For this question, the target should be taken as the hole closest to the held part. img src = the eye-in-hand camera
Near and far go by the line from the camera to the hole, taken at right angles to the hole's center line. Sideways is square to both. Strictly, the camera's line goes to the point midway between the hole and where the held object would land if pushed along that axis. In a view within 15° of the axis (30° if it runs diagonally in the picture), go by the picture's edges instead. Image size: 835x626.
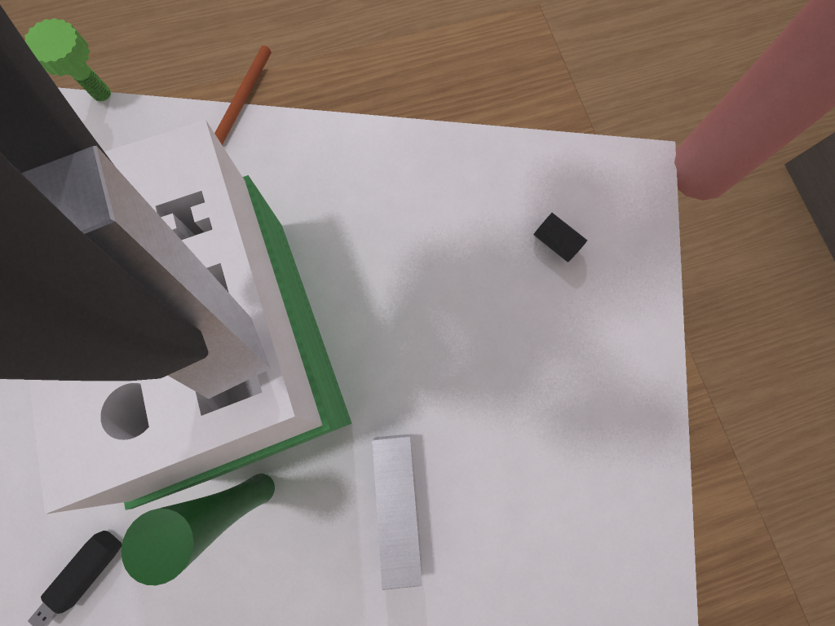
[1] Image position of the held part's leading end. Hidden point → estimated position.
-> (231, 357)

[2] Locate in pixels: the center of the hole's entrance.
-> (224, 375)

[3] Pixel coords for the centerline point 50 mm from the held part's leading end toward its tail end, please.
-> (125, 269)

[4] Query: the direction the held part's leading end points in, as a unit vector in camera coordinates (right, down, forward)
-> [0.06, 0.45, 0.89]

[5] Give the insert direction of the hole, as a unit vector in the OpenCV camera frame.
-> [0.02, 0.31, 0.95]

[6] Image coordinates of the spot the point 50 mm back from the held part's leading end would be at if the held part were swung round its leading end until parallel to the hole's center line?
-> (127, 302)

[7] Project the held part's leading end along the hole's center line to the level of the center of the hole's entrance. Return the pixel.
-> (241, 362)

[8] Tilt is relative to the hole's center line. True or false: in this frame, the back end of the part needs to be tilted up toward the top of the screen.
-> False

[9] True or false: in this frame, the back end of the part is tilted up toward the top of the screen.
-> True

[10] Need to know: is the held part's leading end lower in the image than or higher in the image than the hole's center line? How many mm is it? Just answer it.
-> higher, 6 mm

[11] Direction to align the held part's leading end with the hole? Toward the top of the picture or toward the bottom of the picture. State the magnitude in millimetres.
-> down, 6 mm

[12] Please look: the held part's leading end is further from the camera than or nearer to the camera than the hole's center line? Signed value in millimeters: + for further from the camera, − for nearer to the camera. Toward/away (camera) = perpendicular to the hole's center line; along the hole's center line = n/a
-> -3

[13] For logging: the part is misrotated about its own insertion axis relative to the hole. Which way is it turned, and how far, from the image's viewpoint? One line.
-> counterclockwise 6 degrees

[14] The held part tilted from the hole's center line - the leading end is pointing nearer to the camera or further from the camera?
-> nearer

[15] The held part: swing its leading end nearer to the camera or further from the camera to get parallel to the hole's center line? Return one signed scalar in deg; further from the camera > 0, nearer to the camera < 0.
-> 6
